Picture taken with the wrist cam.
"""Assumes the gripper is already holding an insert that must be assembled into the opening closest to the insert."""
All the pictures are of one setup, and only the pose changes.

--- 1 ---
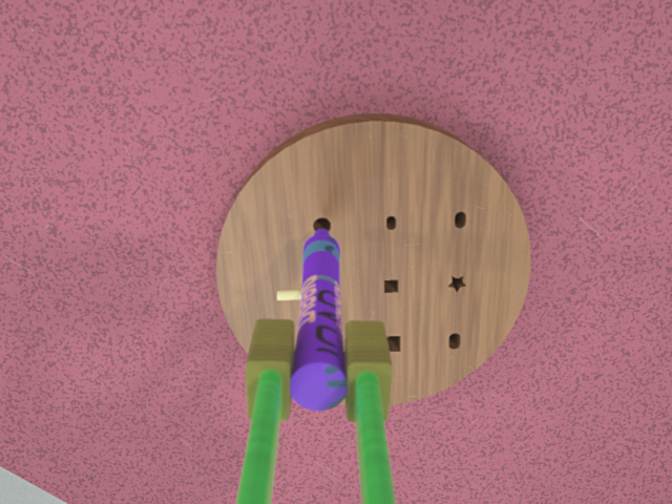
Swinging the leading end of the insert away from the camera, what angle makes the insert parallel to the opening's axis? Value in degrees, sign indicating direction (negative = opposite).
0
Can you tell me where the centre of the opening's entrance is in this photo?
[322, 226]
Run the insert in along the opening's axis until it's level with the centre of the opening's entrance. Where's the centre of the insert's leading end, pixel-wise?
[322, 226]
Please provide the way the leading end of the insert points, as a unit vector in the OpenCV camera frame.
[-0.02, -0.39, 0.92]
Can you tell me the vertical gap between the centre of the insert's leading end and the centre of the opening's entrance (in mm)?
9.5 mm

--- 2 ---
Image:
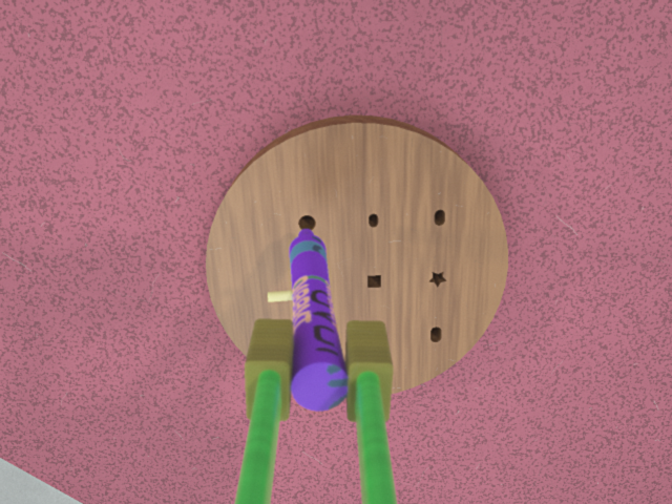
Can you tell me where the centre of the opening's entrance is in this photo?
[307, 223]
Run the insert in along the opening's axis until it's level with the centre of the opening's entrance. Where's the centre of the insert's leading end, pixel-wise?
[307, 218]
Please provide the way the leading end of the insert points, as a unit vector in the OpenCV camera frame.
[-0.08, -0.39, 0.92]
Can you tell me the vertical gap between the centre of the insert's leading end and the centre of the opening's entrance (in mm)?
17.8 mm

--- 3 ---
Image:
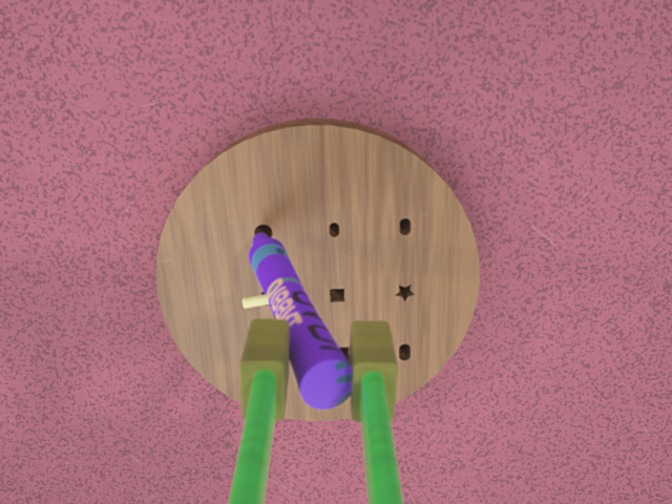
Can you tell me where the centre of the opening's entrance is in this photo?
[263, 233]
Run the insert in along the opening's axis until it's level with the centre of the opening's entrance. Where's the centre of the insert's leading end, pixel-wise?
[262, 233]
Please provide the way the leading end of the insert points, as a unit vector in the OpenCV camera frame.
[-0.28, -0.37, 0.89]
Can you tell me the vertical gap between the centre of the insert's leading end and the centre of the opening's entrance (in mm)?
6.8 mm

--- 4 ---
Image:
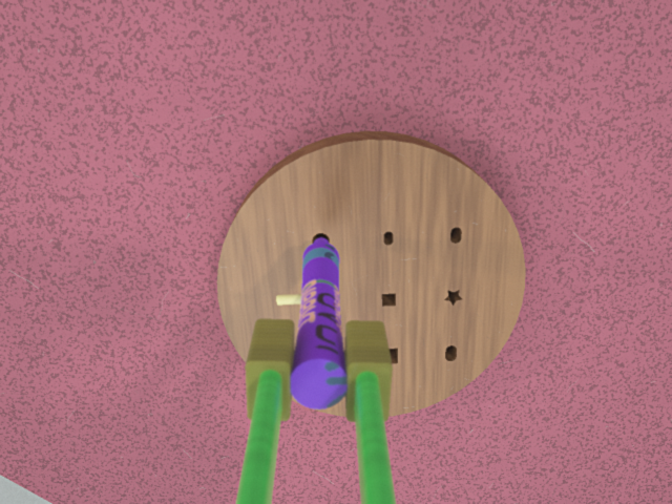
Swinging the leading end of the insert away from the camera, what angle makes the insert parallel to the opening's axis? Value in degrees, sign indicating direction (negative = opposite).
-2
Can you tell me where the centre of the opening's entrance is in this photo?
[320, 241]
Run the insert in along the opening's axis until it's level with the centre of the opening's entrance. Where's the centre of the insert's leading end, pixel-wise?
[321, 233]
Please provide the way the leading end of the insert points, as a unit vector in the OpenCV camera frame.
[-0.02, -0.34, 0.94]
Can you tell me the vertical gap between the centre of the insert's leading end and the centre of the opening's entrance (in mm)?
11.6 mm

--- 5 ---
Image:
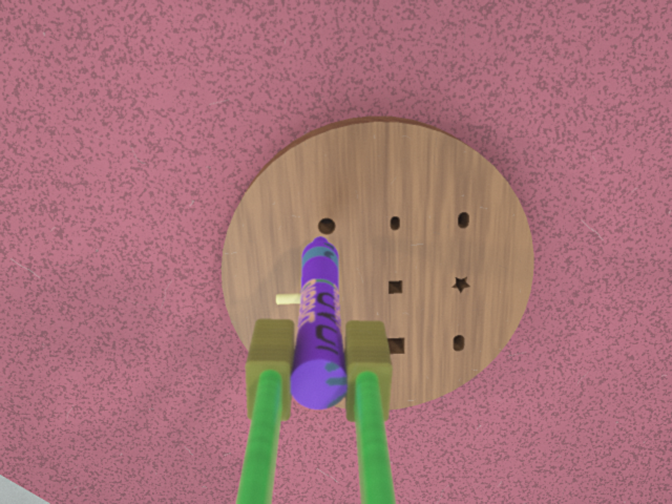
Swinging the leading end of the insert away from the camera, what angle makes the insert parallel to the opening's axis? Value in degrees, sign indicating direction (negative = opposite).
0
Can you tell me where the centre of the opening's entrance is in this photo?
[326, 226]
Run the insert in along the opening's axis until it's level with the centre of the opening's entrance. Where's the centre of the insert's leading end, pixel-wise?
[320, 233]
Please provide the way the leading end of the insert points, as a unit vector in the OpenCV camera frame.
[-0.02, -0.35, 0.94]
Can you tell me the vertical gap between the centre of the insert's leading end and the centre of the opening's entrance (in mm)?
11.2 mm

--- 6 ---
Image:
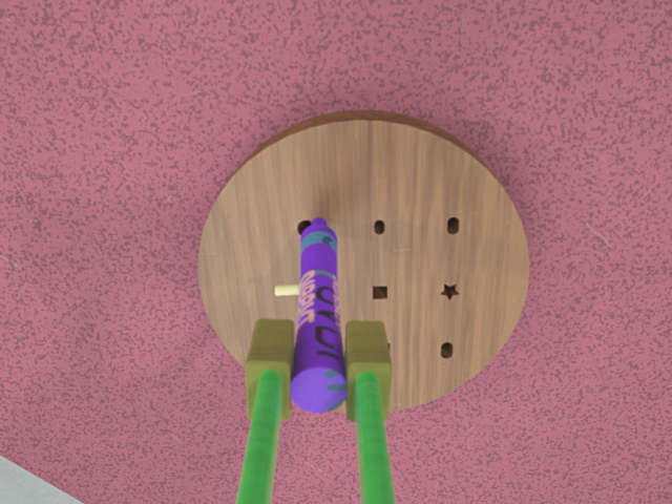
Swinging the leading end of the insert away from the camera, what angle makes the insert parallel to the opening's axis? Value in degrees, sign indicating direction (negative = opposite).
0
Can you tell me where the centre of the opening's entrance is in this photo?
[306, 228]
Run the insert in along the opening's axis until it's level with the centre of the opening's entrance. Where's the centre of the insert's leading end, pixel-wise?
[318, 224]
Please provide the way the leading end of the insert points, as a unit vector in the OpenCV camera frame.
[-0.03, -0.44, 0.90]
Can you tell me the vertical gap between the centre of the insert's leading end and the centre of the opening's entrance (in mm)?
0.3 mm

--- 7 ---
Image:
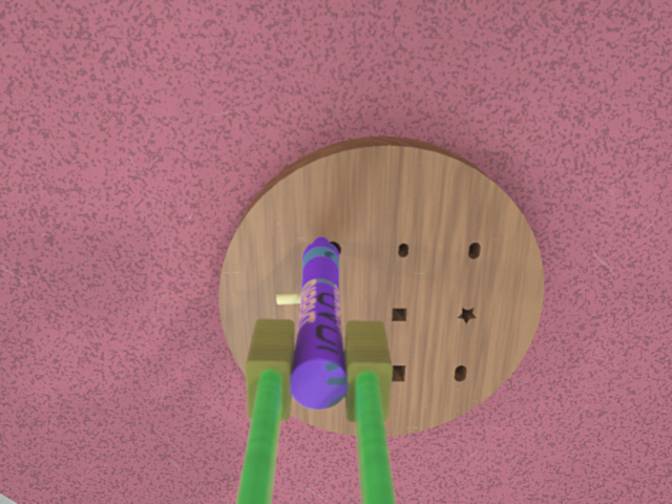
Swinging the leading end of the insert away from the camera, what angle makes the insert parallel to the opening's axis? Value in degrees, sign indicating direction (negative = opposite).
-2
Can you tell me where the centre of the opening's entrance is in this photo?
[332, 250]
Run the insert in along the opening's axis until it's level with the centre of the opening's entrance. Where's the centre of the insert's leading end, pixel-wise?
[321, 243]
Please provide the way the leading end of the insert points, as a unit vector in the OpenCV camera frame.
[-0.02, -0.35, 0.94]
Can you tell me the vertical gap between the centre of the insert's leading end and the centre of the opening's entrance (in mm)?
0.2 mm

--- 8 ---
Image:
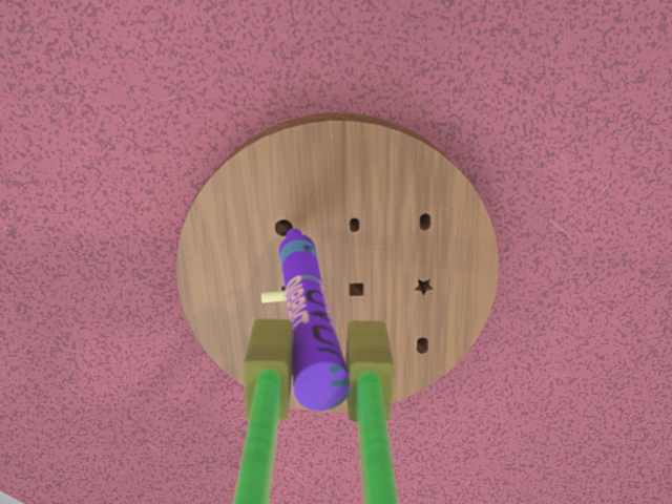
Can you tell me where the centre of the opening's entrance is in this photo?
[283, 228]
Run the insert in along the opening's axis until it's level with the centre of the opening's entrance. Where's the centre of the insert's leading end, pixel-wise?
[295, 229]
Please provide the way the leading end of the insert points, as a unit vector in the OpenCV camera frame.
[-0.13, -0.39, 0.91]
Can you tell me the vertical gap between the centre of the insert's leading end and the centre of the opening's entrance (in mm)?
5.8 mm
